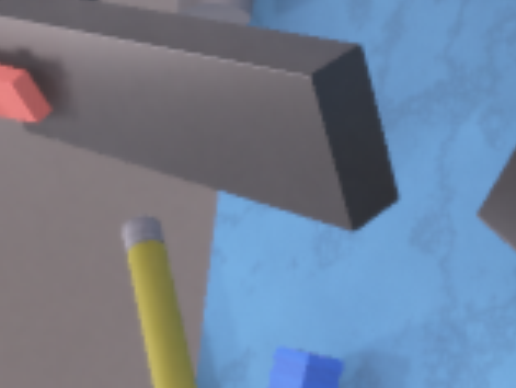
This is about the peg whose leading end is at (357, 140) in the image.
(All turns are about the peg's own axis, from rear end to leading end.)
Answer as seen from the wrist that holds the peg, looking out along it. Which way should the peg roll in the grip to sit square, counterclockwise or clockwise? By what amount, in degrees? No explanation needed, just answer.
Clockwise, 11 degrees

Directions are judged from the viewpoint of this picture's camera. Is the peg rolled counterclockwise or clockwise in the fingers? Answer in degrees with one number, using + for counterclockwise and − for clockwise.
-11
